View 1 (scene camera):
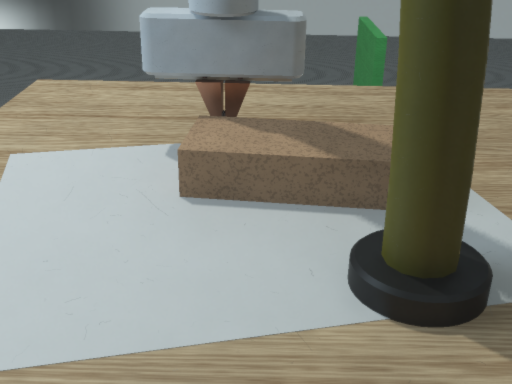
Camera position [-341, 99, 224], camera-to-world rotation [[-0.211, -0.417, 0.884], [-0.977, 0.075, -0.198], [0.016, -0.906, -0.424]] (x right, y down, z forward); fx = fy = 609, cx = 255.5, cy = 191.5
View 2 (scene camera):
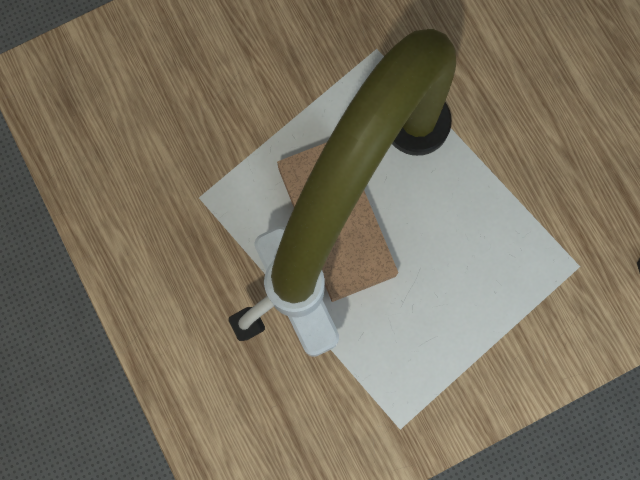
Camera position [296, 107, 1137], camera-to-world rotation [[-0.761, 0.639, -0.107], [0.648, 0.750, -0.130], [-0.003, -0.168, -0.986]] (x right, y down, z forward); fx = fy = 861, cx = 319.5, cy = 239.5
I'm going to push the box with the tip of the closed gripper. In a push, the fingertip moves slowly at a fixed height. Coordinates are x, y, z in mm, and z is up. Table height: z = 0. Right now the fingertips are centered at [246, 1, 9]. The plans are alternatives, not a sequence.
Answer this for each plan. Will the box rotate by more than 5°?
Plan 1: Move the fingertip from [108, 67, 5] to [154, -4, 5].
Yes.
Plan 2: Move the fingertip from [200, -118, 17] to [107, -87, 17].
Yes.
